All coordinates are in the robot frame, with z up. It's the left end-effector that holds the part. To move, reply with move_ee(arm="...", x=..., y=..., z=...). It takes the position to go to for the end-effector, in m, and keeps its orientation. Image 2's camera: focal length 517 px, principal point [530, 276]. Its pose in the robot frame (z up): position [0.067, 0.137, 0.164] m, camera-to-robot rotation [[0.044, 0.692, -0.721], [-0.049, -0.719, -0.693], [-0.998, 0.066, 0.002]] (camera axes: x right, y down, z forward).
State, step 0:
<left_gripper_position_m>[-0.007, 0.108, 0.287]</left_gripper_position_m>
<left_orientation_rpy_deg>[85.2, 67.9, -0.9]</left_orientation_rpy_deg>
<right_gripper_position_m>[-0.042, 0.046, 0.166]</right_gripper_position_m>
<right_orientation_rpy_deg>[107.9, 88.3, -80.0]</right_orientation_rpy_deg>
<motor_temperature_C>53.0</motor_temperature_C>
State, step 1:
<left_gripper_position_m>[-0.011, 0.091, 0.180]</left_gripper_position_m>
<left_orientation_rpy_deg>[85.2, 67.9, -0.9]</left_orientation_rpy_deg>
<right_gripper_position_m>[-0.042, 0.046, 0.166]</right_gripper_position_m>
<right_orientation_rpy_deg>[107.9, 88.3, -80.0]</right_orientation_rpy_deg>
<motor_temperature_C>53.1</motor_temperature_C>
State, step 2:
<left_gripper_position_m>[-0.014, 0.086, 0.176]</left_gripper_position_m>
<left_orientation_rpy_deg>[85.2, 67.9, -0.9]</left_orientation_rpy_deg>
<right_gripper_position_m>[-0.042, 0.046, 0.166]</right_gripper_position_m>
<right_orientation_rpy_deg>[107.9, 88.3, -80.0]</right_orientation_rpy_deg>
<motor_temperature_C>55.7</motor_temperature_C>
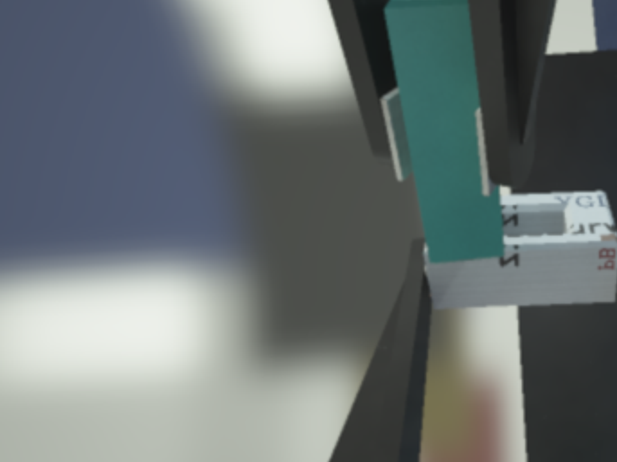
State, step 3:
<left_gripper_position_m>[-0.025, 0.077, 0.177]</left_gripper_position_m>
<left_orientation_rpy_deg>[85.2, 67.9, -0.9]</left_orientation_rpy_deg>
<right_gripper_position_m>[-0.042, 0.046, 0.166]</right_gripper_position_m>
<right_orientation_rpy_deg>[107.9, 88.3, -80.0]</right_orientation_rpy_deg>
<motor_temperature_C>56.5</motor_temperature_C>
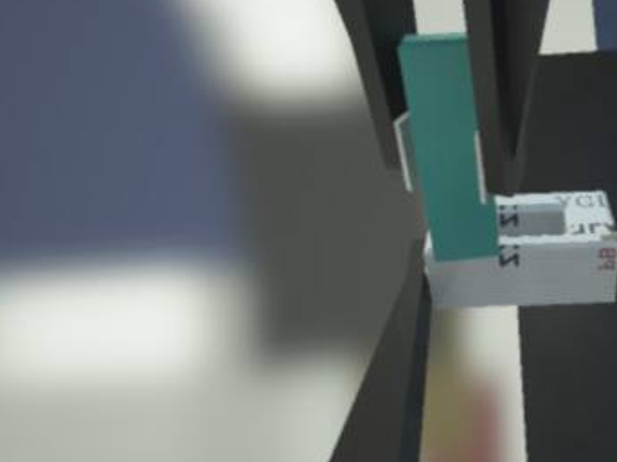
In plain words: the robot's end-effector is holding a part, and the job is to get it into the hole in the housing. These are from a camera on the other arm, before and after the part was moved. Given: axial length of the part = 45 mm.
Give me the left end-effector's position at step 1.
[-0.011, 0.091, 0.180]
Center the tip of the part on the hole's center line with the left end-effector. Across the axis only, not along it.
move_ee(arm="left", x=-0.041, y=0.075, z=0.162)
